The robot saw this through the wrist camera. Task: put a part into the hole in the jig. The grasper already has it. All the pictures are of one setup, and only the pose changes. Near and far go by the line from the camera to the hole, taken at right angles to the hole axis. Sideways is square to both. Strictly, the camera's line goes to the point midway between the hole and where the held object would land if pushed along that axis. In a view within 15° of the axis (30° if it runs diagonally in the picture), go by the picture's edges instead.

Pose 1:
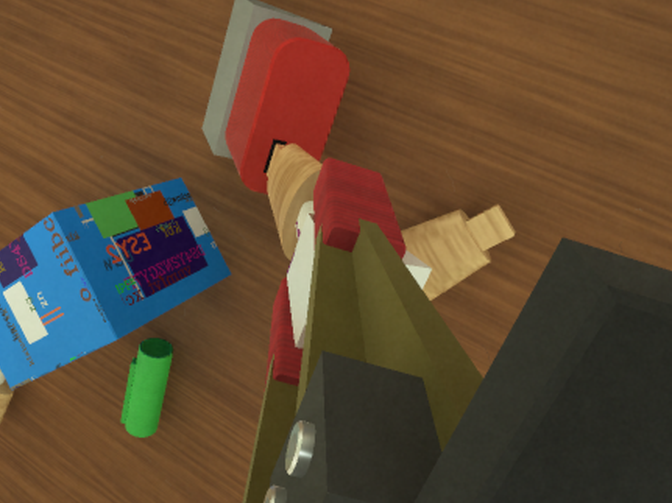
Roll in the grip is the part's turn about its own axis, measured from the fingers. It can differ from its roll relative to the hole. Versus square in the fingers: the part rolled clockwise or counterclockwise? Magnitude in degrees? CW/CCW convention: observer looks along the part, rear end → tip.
0°
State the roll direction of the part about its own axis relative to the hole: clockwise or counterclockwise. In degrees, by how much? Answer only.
0°
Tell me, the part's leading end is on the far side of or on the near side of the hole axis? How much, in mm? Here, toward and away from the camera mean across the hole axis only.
0.0 mm
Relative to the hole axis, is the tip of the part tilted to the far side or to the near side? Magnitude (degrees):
0°
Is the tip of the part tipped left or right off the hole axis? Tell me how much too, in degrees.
0°
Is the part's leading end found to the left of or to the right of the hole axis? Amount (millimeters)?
0.0 mm
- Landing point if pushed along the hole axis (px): (274, 157)

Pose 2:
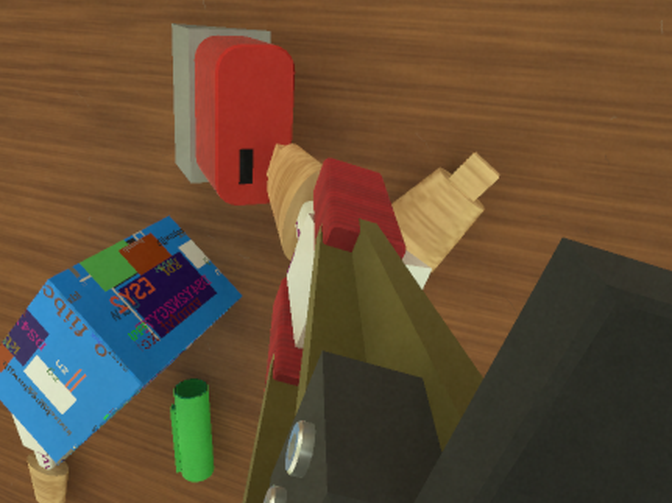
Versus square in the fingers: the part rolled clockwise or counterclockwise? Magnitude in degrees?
0°
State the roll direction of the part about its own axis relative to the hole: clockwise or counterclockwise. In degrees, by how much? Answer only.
Clockwise, 13°
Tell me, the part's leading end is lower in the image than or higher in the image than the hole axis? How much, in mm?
Higher, 2.8 mm
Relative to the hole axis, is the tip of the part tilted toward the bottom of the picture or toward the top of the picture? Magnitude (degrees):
Up, 6°
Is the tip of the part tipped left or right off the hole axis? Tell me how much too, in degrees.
Right, 5°
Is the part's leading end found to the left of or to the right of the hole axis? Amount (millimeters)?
Right, 9.3 mm
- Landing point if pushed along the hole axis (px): (272, 156)

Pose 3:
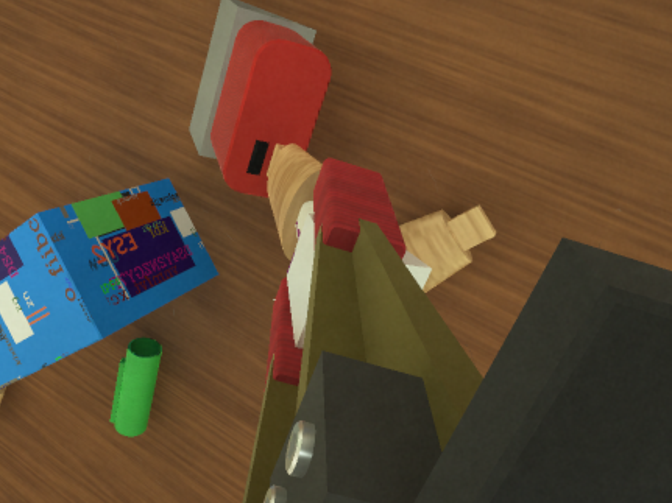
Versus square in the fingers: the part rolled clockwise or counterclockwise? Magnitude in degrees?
0°
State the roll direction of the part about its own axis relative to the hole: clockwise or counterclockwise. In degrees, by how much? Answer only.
0°
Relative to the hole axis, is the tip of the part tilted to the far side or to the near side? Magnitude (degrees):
0°
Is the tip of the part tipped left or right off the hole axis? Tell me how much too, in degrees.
0°
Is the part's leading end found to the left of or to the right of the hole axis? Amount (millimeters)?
Right, 5.3 mm
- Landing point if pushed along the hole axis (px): (273, 154)

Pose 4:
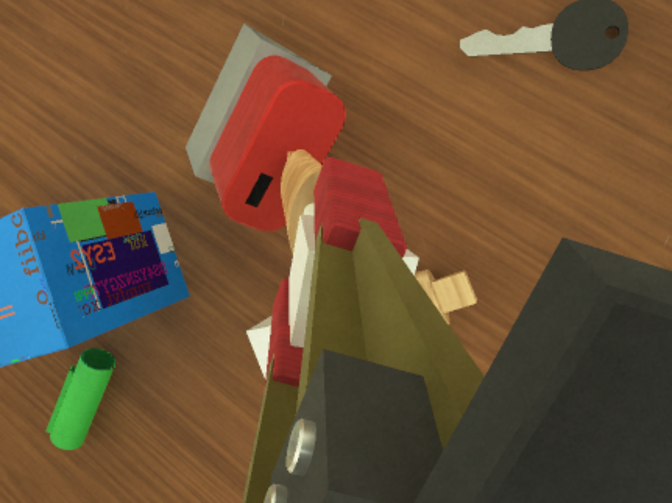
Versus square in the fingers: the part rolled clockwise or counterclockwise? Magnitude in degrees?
Counterclockwise, 8°
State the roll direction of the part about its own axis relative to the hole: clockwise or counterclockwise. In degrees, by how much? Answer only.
Counterclockwise, 19°
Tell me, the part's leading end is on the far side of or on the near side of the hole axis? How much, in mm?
Near side, 2.2 mm
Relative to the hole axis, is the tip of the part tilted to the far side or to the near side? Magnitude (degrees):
Far side, 5°
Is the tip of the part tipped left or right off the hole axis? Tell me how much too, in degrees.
Right, 3°
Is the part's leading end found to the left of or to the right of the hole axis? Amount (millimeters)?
Right, 13.3 mm
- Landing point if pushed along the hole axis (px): (290, 167)

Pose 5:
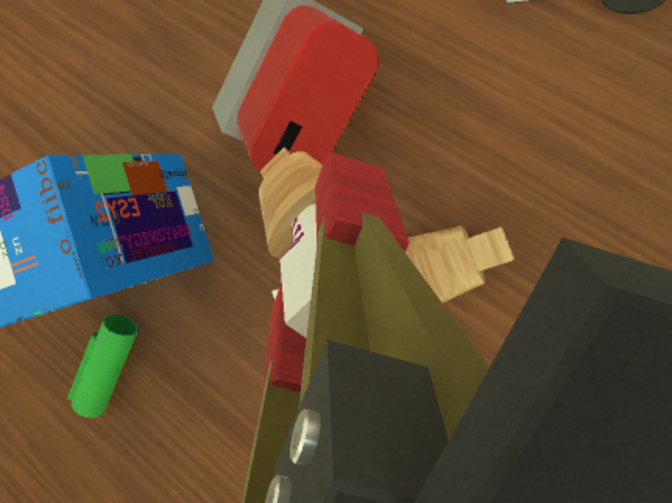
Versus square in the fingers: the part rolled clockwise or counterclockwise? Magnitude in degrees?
Clockwise, 29°
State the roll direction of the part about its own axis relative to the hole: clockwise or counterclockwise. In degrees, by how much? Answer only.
Clockwise, 18°
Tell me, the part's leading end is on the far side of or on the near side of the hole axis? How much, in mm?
Far side, 5.1 mm
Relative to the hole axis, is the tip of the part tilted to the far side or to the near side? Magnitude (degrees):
Near side, 1°
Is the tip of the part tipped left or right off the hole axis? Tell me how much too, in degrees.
Left, 2°
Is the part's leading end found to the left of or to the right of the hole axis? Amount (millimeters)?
Left, 7.0 mm
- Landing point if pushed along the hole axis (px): (275, 162)

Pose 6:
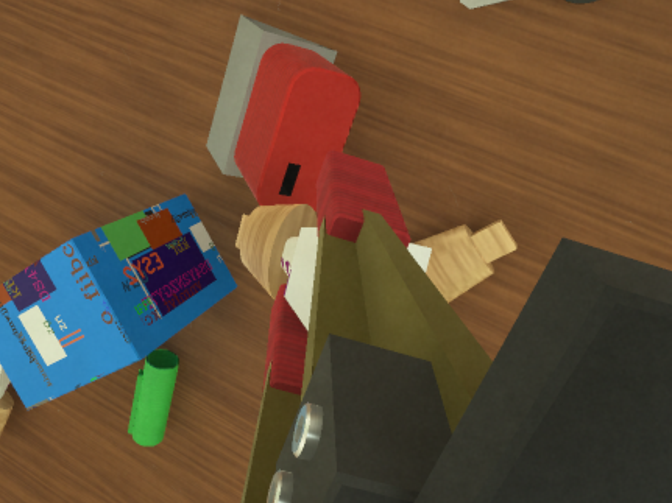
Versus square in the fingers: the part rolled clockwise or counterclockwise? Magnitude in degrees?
Clockwise, 5°
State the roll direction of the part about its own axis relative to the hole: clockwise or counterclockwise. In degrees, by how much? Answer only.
Clockwise, 5°
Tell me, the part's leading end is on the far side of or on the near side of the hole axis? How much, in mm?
Far side, 3.7 mm
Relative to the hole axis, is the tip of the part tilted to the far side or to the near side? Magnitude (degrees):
Far side, 14°
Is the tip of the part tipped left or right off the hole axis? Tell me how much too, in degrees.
Left, 15°
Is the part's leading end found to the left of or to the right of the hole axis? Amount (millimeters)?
Left, 22.9 mm
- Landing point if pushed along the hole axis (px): (238, 220)
